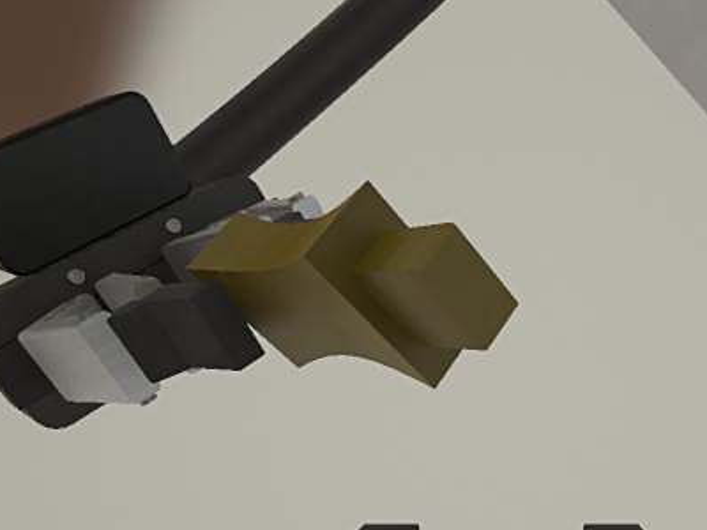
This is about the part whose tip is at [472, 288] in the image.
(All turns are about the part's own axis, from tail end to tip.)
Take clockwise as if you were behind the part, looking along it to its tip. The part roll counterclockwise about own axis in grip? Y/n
No
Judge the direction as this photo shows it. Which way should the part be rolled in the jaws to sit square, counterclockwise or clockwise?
Clockwise
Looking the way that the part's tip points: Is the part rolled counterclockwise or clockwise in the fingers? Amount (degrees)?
17° clockwise
